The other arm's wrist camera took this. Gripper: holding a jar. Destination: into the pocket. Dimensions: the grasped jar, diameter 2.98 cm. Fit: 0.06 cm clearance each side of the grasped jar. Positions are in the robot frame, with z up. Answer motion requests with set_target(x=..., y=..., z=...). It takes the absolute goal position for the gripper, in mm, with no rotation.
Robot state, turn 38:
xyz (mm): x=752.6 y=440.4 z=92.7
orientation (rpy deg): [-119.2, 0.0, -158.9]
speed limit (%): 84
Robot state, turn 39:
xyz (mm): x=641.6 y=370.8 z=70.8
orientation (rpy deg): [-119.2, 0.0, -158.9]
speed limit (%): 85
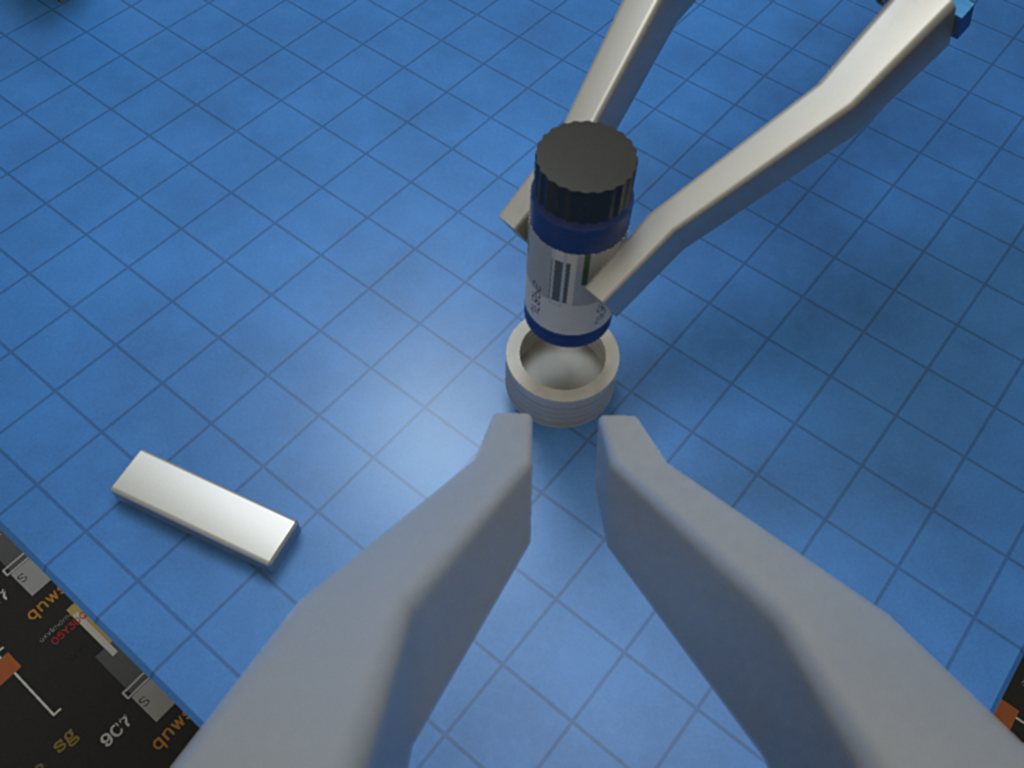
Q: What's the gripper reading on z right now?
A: 70.8
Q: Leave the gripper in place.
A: set_target(x=641.6, y=370.8, z=70.8)
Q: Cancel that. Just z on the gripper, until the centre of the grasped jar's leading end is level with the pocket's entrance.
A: set_target(x=641.6, y=370.8, z=49.7)
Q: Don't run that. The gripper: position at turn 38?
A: x=752.6 y=440.4 z=92.7
